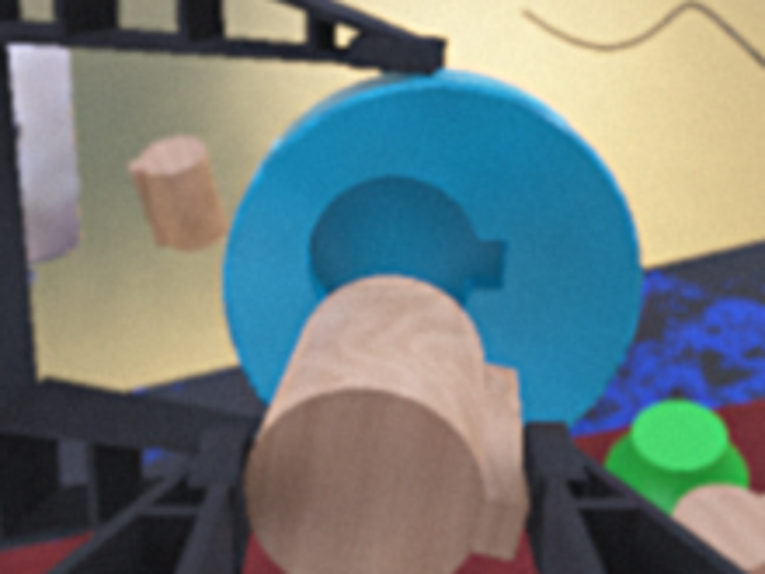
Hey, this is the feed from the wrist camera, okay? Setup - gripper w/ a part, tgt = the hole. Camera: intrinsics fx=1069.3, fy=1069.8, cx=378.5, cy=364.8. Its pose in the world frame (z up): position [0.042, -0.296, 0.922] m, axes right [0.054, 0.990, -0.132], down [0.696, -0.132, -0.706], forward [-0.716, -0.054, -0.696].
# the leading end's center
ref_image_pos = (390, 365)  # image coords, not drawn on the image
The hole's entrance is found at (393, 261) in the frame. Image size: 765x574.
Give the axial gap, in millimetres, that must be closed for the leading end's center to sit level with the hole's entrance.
30.8 mm
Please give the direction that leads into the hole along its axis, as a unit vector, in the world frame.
[-0.93, 0.00, -0.37]
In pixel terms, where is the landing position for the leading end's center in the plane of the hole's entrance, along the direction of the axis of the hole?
(388, 301)
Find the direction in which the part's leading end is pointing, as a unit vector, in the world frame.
[-0.92, 0.08, -0.39]
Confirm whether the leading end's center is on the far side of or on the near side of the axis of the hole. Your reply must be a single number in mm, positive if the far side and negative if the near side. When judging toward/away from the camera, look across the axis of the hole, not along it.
7.6
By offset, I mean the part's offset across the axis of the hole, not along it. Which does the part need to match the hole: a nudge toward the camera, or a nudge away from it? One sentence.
It needs a nudge toward the camera.
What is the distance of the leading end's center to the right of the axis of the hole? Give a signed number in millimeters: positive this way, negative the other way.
-1.1
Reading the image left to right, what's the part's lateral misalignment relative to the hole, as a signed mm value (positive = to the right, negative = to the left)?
-1.1 mm
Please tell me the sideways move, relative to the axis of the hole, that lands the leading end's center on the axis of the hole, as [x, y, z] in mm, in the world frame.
[-2.8, 1.9, 6.9]
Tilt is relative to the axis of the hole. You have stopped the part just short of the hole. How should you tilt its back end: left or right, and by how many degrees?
Right, 5°
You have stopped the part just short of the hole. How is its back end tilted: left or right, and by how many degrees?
Left, 5°
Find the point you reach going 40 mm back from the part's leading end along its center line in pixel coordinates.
(366, 486)
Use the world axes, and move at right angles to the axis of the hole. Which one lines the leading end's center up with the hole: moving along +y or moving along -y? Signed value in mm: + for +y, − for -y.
1.9
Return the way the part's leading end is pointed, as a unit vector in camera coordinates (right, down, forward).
[0.08, -0.38, 0.92]
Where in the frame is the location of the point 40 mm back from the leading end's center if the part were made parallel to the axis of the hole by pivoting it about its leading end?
(393, 489)
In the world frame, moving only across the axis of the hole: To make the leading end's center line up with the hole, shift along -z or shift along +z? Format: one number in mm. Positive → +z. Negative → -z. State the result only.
6.9
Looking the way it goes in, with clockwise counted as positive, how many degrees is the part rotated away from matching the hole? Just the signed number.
+9
